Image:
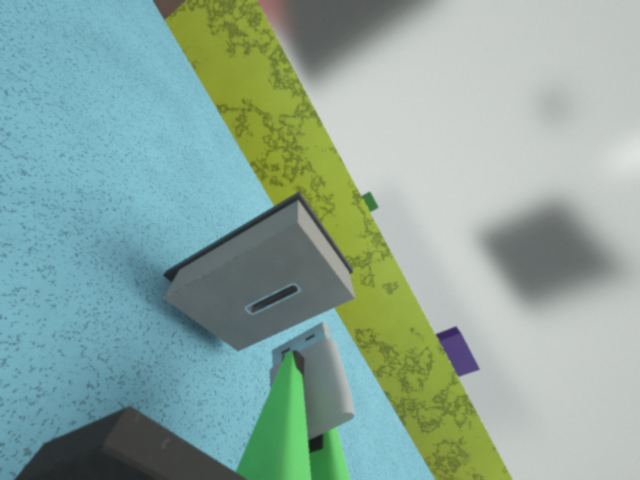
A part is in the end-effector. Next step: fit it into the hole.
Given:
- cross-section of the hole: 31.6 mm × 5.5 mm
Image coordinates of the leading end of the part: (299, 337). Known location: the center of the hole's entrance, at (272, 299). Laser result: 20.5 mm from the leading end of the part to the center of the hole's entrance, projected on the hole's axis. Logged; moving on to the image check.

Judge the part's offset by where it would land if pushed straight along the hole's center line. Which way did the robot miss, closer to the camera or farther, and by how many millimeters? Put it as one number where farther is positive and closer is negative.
+4 mm
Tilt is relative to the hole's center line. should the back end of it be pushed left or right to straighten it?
left
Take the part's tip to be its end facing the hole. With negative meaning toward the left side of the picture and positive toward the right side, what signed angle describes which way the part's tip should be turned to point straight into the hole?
+8°
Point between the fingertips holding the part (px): (306, 370)
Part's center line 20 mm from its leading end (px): (306, 378)
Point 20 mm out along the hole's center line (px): (268, 330)
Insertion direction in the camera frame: [-0.07, -0.55, 0.83]
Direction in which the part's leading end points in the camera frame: [-0.21, -0.56, 0.80]
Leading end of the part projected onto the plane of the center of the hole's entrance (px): (299, 305)
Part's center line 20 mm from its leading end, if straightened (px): (299, 379)
